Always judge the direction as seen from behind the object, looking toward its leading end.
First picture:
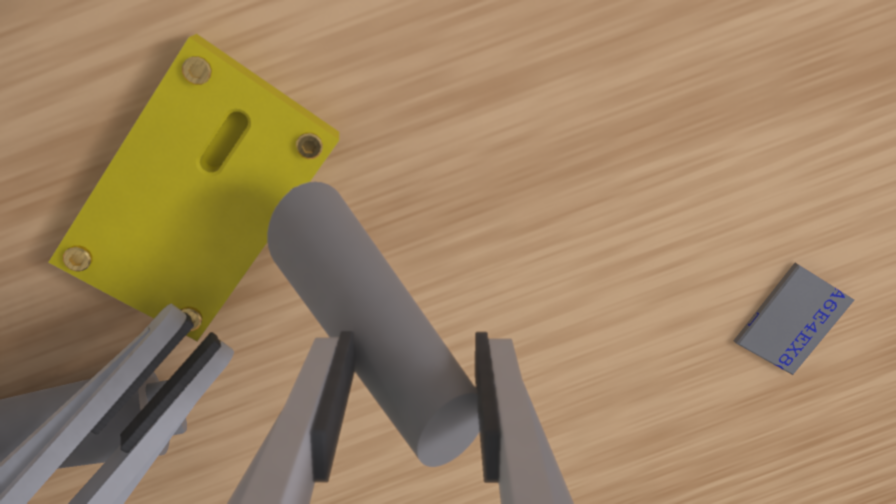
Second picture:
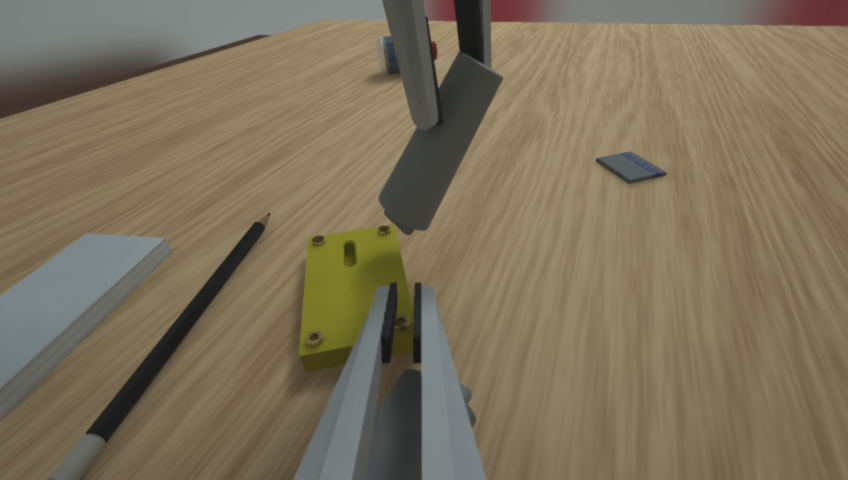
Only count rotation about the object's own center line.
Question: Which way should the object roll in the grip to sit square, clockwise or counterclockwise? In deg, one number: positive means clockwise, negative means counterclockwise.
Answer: -7
